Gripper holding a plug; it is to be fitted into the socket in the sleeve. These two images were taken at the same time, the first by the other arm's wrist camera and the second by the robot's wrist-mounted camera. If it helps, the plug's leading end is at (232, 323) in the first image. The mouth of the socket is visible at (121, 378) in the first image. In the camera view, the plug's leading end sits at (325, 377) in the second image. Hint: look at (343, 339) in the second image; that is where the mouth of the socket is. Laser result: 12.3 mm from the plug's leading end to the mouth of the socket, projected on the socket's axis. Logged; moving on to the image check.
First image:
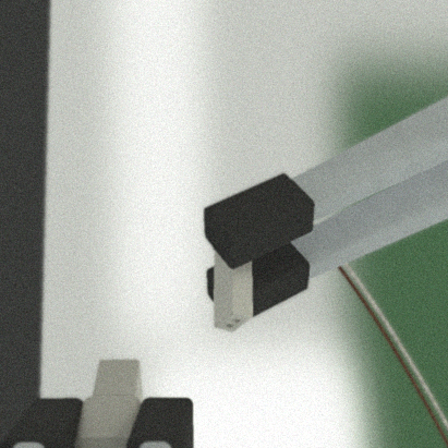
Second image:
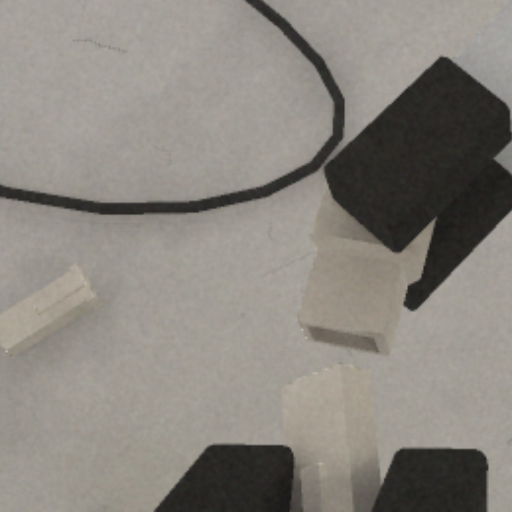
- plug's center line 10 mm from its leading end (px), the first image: (232, 285)
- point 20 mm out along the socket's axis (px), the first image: (131, 316)
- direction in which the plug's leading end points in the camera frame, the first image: [0.00, 0.77, -0.64]
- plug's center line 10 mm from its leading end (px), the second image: (332, 462)
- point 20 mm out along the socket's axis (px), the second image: (302, 486)
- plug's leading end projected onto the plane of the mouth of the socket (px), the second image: (353, 279)
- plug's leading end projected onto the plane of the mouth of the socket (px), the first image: (232, 362)

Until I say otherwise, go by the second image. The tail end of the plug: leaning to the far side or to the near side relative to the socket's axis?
near side

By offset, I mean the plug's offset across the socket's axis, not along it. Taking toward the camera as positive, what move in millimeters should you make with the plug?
-25.6 mm

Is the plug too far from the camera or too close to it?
Too close to the camera, by 25.6 mm.

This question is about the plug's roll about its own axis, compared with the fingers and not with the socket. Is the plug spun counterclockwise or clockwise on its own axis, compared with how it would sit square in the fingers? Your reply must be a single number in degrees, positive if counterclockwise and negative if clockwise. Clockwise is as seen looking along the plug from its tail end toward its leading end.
31

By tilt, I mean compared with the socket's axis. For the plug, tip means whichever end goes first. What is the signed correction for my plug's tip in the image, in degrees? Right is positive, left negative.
20°

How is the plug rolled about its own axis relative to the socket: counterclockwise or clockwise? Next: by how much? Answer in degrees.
32° counterclockwise
